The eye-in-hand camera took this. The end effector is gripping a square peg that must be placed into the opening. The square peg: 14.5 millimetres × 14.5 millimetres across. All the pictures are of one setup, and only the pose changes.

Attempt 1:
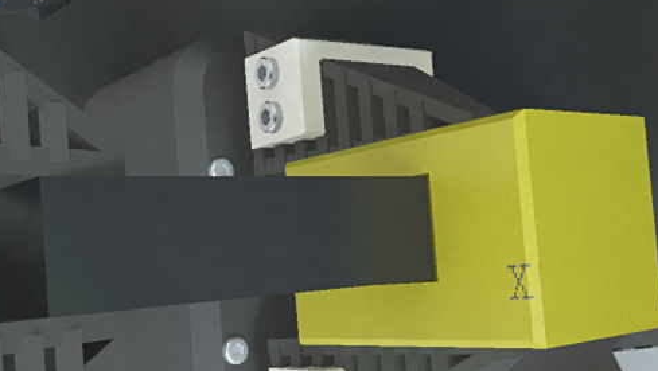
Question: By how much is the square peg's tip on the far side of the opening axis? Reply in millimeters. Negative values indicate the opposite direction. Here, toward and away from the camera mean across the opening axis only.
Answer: 0.0
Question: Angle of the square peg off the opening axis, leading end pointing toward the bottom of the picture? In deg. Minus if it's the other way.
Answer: 0
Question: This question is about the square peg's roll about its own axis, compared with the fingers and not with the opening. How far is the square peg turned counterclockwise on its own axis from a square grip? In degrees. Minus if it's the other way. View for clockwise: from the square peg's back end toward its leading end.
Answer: 0

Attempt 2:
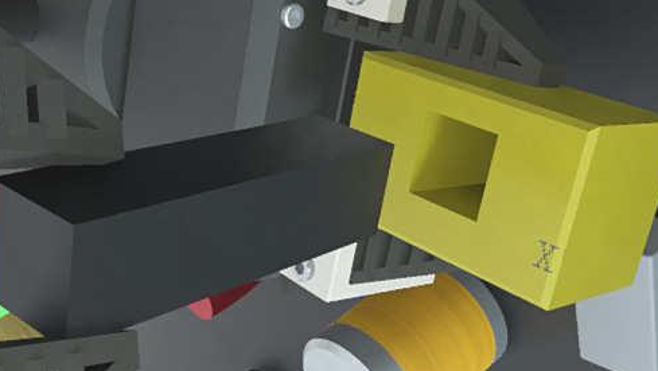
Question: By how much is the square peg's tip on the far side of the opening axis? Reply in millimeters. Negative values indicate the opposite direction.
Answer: 0.0
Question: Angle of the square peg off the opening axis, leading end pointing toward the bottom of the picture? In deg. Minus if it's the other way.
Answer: -6
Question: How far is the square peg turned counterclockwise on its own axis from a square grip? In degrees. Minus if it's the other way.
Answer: -27

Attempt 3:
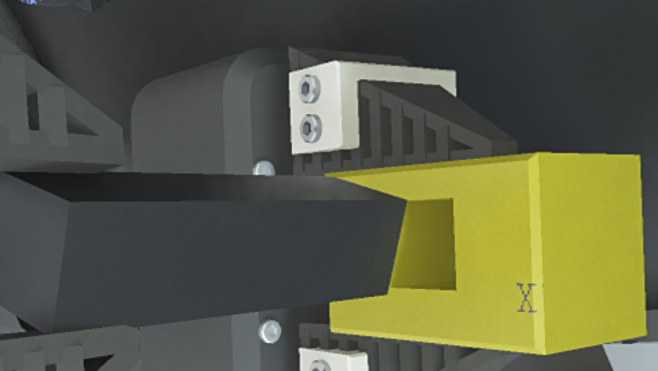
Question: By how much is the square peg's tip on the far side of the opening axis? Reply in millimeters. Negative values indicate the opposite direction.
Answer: -6.8
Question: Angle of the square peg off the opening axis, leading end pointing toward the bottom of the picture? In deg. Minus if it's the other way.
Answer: 0
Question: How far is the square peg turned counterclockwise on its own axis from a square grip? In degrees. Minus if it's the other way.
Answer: -21

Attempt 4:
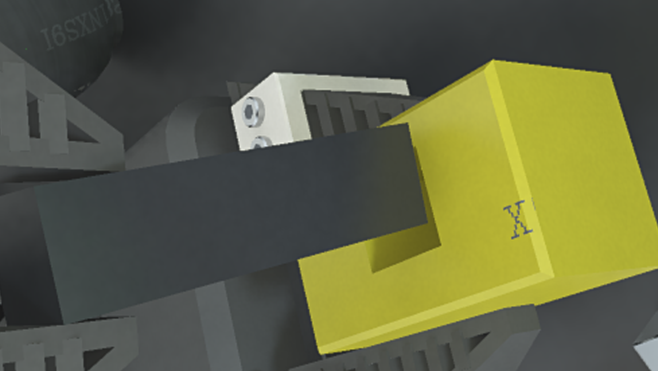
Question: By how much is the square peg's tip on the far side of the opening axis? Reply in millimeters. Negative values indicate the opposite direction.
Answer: -1.5
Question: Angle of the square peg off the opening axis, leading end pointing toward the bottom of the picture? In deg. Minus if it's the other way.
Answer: -9
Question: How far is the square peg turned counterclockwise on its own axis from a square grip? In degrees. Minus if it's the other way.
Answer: 0

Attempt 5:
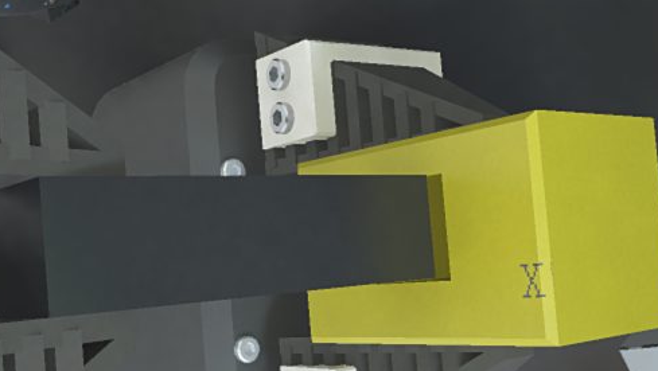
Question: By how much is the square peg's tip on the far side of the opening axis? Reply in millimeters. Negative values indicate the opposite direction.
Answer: -0.2
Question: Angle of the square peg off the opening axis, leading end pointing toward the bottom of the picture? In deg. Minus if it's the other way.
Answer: 0
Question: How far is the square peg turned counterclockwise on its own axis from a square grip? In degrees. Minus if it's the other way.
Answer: 0

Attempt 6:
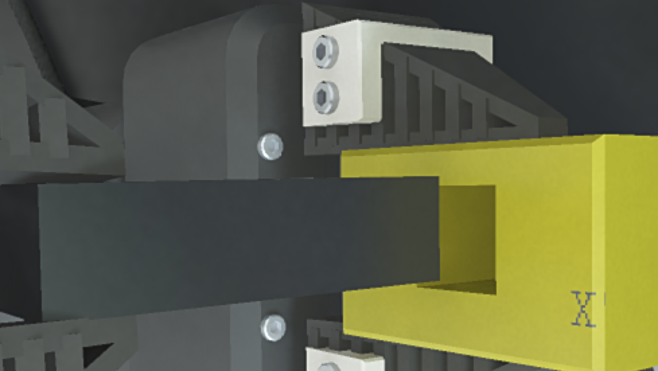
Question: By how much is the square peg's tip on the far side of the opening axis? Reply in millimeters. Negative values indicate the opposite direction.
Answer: 4.4
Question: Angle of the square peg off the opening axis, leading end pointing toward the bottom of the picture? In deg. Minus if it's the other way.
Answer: 0
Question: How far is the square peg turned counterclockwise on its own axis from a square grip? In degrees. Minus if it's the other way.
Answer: -7

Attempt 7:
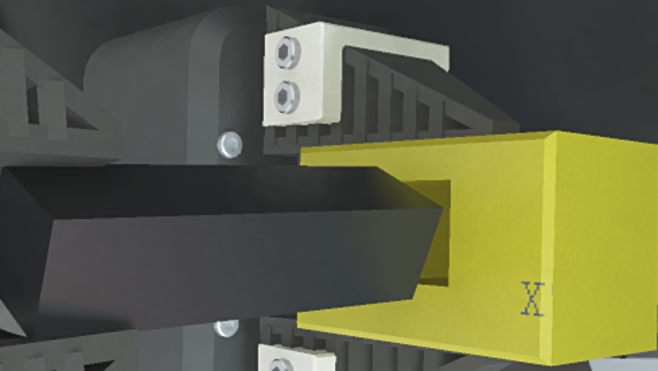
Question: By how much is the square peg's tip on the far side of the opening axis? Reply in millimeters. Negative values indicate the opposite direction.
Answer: 0.0
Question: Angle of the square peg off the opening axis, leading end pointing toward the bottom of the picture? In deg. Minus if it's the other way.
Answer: -3
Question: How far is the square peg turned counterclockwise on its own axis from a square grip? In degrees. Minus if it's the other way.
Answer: -31

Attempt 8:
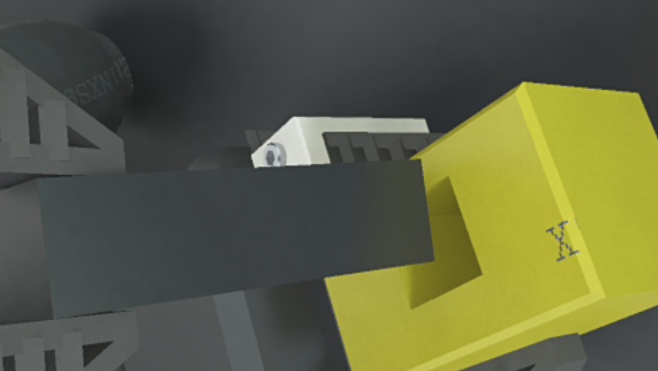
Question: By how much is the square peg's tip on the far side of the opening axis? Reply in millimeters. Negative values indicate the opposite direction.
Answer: 2.4
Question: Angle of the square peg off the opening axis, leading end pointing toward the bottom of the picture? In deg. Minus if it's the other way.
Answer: -3
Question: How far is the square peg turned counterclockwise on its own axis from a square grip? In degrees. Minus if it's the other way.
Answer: 1
